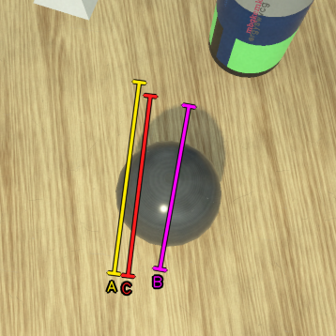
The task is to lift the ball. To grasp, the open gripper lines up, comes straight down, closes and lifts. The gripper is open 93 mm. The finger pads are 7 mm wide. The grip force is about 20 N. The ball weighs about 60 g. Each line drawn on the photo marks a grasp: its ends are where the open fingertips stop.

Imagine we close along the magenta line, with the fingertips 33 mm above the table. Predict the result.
It's held firmly, and lifts cleanly.
